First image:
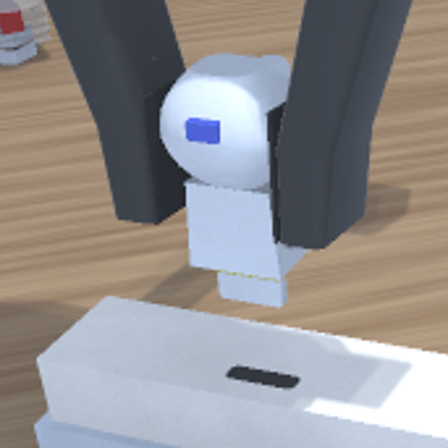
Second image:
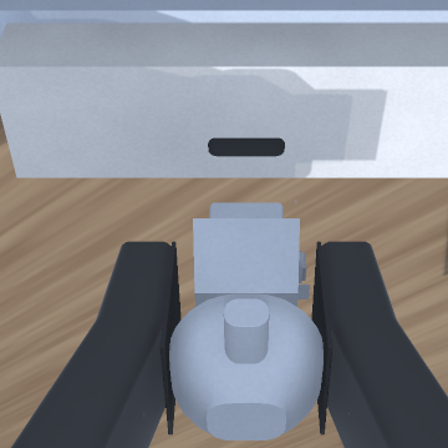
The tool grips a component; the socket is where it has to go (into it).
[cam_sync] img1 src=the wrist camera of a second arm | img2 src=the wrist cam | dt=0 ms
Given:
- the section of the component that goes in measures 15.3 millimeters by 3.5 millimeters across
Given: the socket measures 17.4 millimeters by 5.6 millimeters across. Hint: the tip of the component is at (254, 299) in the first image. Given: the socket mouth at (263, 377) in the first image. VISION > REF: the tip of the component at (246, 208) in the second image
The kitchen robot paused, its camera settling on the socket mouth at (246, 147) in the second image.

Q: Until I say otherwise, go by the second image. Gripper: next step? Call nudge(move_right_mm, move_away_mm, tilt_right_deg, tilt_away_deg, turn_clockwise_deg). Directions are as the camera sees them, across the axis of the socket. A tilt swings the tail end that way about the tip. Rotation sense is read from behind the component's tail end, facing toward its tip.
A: nudge(0.0, 0.0, 0, 0, 0)
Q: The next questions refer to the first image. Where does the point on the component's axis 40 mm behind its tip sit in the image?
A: (232, 109)
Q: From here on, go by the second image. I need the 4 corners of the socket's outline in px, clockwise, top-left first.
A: (207, 137), (285, 137), (284, 156), (208, 156)
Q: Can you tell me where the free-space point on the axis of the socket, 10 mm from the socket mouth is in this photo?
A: (246, 177)
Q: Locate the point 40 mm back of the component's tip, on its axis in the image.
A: (246, 377)
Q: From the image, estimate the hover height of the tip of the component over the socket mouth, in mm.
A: 19.3 mm
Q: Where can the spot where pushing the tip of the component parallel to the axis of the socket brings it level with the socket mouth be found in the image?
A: (246, 147)
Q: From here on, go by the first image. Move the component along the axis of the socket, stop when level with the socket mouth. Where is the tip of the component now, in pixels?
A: (263, 377)
